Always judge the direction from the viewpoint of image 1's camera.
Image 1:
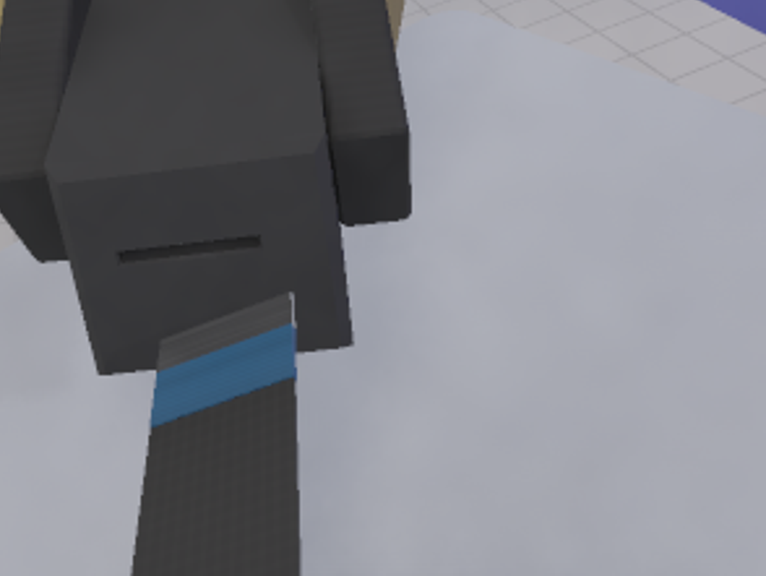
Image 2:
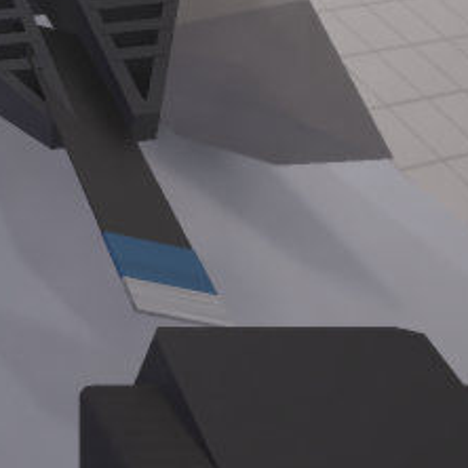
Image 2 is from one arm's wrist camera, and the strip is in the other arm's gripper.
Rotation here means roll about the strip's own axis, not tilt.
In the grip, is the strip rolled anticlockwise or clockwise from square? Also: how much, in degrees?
Anticlockwise, 25.7°
